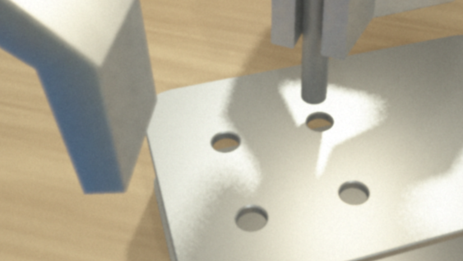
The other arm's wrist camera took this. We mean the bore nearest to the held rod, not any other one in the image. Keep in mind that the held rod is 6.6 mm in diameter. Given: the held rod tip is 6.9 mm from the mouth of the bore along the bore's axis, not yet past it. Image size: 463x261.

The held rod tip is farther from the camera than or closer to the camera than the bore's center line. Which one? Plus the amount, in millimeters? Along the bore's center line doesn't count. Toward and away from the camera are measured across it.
2.0 mm farther
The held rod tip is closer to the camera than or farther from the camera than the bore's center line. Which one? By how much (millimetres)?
2.0 mm farther
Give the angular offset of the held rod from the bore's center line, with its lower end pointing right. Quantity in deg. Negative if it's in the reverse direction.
0
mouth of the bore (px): (319, 121)
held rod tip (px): (313, 95)
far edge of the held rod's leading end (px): (314, 87)
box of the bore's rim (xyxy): [306, 112, 333, 130]
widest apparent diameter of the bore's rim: 27 px
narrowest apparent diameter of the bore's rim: 19 px
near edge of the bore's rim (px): (319, 130)
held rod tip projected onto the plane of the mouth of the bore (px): (312, 115)
